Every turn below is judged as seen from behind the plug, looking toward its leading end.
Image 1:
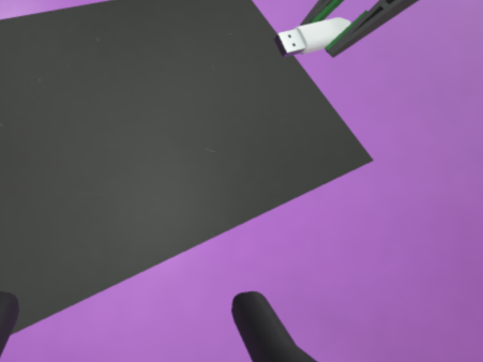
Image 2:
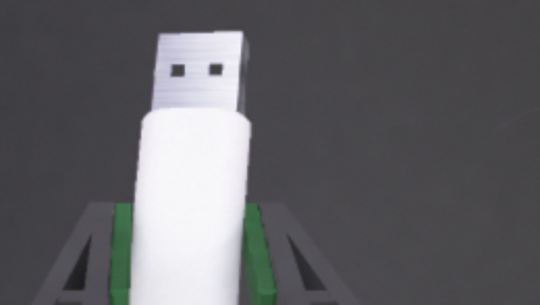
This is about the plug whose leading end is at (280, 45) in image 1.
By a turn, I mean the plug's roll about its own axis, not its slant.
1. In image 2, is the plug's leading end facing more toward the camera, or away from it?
Away
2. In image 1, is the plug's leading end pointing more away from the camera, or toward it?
Toward
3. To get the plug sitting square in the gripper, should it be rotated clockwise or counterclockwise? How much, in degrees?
Clockwise, 15°
